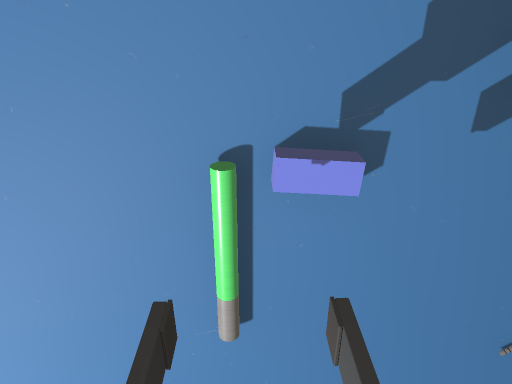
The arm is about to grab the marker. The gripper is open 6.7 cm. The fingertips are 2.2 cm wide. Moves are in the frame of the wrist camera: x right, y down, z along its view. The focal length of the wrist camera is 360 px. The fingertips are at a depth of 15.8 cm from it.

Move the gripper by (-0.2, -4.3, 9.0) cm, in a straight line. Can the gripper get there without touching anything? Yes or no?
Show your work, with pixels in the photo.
Path of the gripper's tip: (251, 317) to (250, 208)
Height above the table: 9.5 cm to -0.5 cm
After 9.5 cm, a finger hits the table at (302, 197).
Answer: No
